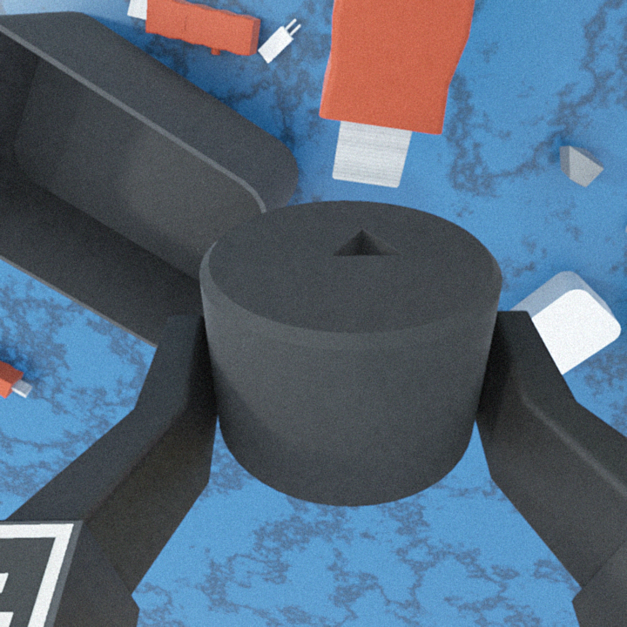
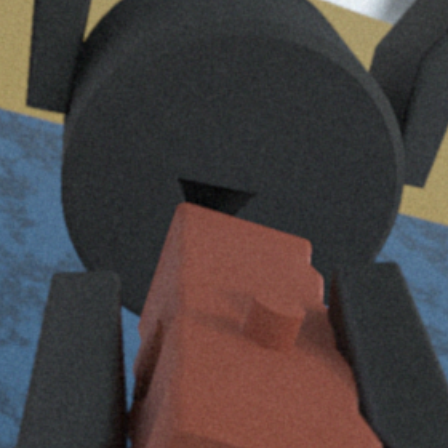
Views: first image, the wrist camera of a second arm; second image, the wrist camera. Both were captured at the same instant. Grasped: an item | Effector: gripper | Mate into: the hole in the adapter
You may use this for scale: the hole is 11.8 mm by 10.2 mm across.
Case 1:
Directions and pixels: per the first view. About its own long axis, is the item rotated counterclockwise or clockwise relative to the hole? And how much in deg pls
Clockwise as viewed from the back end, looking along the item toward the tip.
clockwise, 4 degrees
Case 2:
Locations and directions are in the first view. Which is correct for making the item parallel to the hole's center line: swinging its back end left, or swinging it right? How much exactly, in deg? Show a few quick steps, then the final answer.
Tip at [364, 174]
20 mm back along its center line: [391, 41]
If it were straight, that would be at [370, 36]
The difference has a component of 20.6 px right
At about 7.24 px/mm, that's 20.6 / 7.24 = 2.8 mm
Its back end leans asin(2.8 / 20) = 8° that way, so its tip points left
Answer: left, 8 degrees
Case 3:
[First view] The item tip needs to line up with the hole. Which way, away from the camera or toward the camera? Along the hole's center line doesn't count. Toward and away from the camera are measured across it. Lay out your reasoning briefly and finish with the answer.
The first view: tip at [364, 174], hole at [365, 245]
The second view: tip at [220, 257], hole at [210, 207]
Let g be the gap along the axis, d the offset away from the first view's camera, and s the offset to the right in the first view
s ≈ -0.7 mm
In the first view it looks 11.3 mm out along the axis: 0.9 g + 0.44 d = 11.3
In the second view it looks -0.4 mm across the axis (right is positive): -0.56 d - 0.83 s = -0.4
Solving: g = 11.7 mm, d = 1.8 mm
Answer: toward
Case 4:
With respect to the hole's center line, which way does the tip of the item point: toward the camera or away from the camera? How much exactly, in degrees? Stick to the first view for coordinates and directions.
away, 7 degrees
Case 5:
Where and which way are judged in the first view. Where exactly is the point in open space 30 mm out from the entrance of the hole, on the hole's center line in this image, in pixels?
[375, 52]
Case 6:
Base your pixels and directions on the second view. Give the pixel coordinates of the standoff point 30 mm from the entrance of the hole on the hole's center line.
[238, 317]
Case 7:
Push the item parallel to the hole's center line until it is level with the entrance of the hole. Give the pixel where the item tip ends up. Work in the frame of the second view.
[211, 219]
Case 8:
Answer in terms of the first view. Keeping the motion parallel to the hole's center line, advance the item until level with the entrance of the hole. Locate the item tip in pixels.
[362, 241]
